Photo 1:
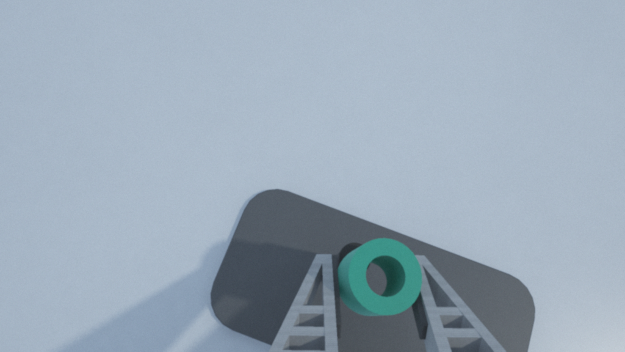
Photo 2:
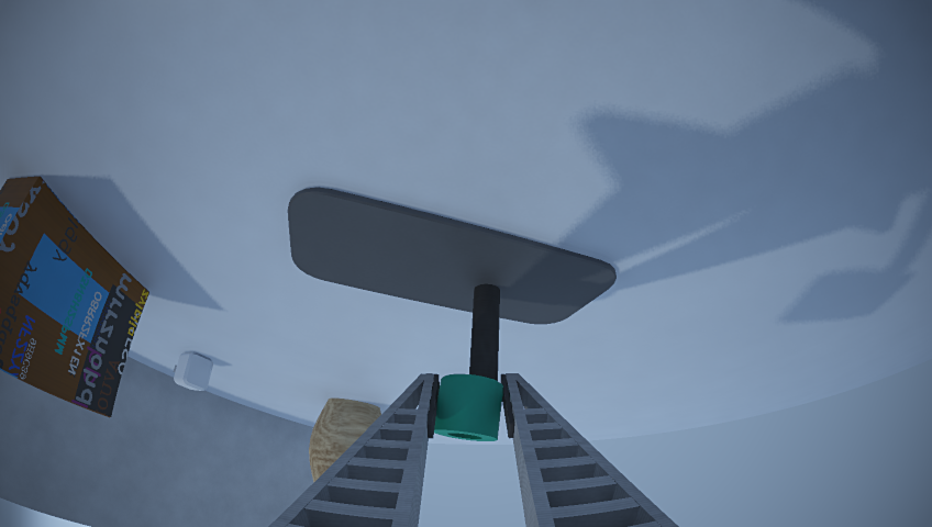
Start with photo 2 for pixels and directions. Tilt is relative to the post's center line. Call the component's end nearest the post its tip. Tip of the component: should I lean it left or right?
Left.
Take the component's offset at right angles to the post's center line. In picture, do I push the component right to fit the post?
Yes
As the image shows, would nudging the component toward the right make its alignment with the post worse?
No
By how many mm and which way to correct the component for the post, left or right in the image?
2.9 mm right
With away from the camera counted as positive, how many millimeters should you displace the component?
5.8 mm
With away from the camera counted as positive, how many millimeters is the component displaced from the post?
-5.8 mm
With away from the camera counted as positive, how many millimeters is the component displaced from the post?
-5.8 mm
